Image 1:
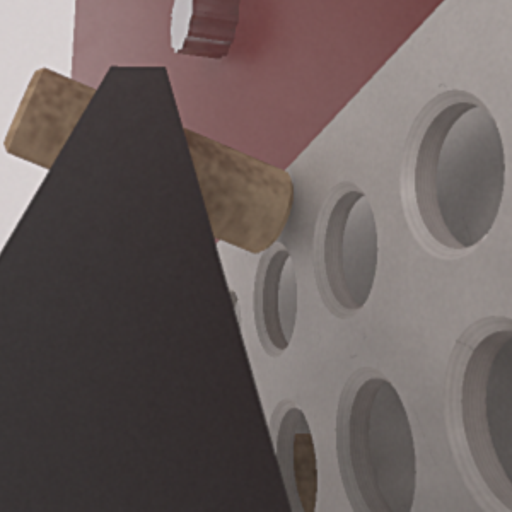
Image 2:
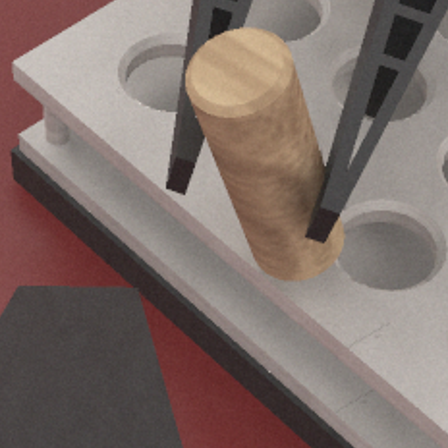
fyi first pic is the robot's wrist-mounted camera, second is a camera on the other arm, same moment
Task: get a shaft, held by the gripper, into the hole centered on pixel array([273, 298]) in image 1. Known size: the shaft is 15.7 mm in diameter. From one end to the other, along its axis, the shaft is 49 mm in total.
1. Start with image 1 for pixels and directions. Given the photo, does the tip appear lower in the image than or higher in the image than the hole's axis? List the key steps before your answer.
Tip at [274, 214], hole at [273, 298]
Gap along the axis ≈ 2.1 mm
Pushed straight in, it lands at [285, 215]
Its miss has a component of 83.8 px toward the top of the picture
Scale that way ≈ 5.66 px/mm
Offset = 83.8 / 5.66 = 14.8 mm
=> Higher

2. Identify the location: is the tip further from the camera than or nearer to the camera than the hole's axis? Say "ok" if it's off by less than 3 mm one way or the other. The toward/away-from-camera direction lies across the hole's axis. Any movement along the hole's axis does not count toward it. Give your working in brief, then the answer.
Image 1: tip at [274, 214], hole at [273, 298]
Image 2: tip at [299, 244], hole at [387, 244]
Let g be the gap along the axis, d the offset away from image 1's camera, and s the offset downward in image 1
s ≈ -14.8 mm
In image 1 it looks 0.0 mm out along the axis: 0.92 g + 0.39 d + 0.02 s = 0.0
In image 2 it looks -2.8 mm out along the axis: 0.64 g - 0.62 d + 0.45 s = -2.8
Solving: g = 2.1 mm, d = -4.1 mm
=> Nearer

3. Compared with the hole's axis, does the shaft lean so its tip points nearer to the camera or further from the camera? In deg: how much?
0°
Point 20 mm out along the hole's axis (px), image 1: [166, 292]
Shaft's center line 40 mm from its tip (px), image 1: [67, 127]
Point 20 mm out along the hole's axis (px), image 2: [403, 165]
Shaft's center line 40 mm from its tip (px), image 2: [249, 103]
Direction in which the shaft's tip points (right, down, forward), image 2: [0.26, 0.45, 0.85]
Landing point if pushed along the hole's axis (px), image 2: [298, 252]
